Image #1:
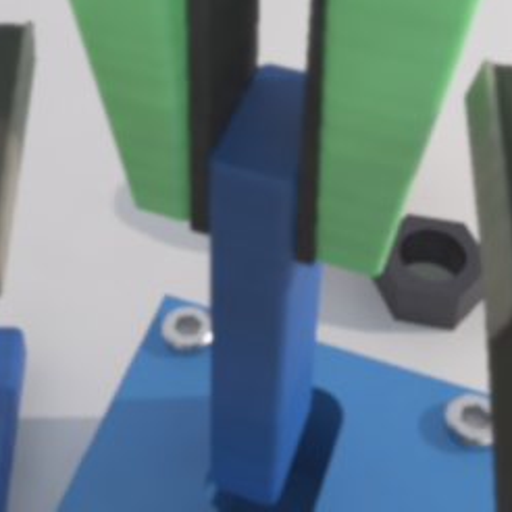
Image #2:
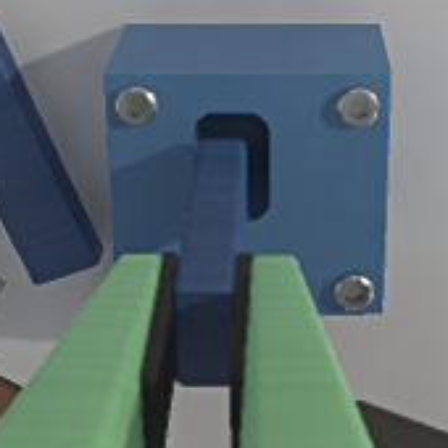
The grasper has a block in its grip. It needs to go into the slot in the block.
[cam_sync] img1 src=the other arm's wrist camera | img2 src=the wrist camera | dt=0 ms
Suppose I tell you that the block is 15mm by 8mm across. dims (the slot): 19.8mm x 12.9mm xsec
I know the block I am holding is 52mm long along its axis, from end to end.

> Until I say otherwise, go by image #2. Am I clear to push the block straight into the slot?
Yes. It's lined up and straight, so guide it straight in.
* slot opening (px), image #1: (275, 448)
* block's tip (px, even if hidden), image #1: (261, 442)
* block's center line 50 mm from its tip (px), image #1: (275, 133)
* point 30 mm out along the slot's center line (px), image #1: (283, 286)
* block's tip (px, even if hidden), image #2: (222, 179)
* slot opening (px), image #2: (232, 167)
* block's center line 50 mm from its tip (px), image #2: (205, 332)
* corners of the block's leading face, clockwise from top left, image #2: (200, 140), (243, 140), (244, 218), (202, 218)
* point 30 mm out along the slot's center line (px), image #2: (222, 247)
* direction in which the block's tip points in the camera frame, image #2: [0.00, -0.26, 0.96]
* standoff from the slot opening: 2.3 mm
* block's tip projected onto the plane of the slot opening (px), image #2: (223, 174)
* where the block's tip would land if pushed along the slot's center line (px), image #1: (261, 453)
